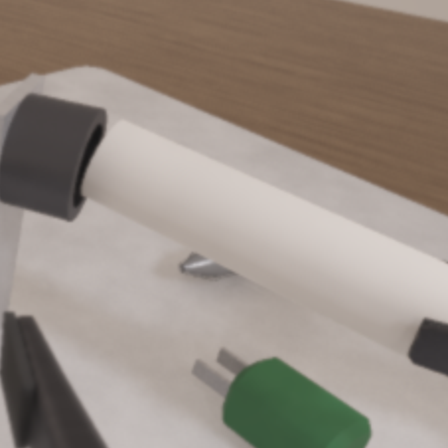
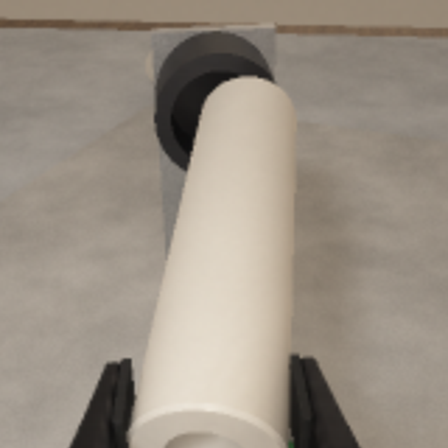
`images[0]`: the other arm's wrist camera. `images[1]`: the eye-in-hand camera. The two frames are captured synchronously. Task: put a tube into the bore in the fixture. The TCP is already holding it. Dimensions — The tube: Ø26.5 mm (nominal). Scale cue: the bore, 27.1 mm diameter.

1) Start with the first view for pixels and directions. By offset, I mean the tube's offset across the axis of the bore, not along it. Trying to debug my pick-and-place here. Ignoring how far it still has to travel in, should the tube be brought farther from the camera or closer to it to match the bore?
Closer
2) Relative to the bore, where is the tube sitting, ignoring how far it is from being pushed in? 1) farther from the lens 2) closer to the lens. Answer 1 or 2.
1
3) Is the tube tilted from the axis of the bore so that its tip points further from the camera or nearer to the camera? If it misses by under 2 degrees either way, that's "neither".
further
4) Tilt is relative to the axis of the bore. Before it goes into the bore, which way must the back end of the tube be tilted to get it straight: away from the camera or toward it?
The back end must be tilted 5° away from the camera.
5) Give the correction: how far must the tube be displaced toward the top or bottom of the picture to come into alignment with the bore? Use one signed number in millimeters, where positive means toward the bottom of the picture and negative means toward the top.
+3 mm
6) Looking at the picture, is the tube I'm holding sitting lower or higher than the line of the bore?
higher
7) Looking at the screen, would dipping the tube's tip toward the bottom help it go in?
Yes
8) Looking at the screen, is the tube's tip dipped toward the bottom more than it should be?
No
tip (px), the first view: [104, 158]
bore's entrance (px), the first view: [87, 166]
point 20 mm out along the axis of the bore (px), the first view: [153, 182]
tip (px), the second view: [248, 122]
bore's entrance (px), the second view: [219, 119]
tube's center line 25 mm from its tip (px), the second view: [241, 172]
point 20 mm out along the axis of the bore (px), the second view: [224, 147]
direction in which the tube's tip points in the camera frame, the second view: [0.12, -0.70, 0.71]
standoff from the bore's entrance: 3 mm
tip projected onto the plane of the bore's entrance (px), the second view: [247, 118]
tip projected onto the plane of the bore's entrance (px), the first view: [95, 156]
